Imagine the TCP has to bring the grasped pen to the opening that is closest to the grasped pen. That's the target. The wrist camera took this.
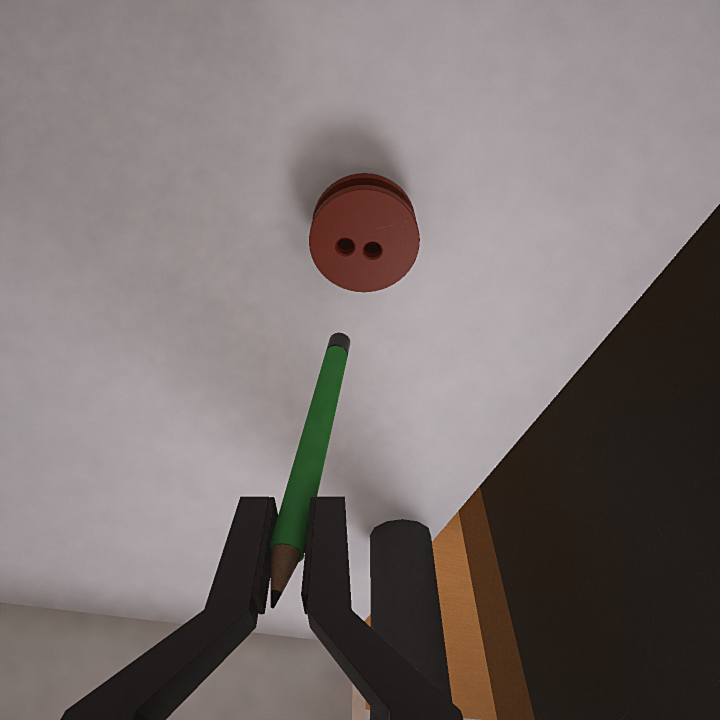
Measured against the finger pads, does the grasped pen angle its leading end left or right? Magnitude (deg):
right, 6 deg
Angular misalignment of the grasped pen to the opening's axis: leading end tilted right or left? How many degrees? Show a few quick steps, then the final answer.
Leading end at (340, 340)
50 mm back along its center line: (316, 433)
If it were straight, that would be at (334, 442)
The difference has a component of 18.5 px left
At about 3.38 px/mm, that's 18.5 / 3.38 = 5.5 mm
Its rear end leans asin(5.5 / 50) = 6° that way, so its leading end points right
So: right, 6 deg
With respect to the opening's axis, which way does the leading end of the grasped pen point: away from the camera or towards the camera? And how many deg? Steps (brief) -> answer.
Leading end at (340, 340)
50 mm back along its center line: (316, 433)
If it were straight, that would be at (334, 442)
The difference has a component of 6.6 px towards the camera
At about 2.2 px/mm, that's 6.6 / 2.2 = 3.0 mm
Its rear end leans asin(3.0 / 50) = 3° that way, so its leading end points away from the camera
So: away, 3 deg
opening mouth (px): (345, 247)
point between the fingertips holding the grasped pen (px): (294, 507)
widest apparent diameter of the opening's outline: 17 px
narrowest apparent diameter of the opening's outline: 16 px
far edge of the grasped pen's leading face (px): (339, 346)
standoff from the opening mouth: 77.6 mm
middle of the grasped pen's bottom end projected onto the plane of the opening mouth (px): (345, 248)
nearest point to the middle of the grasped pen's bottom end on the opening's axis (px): (340, 338)
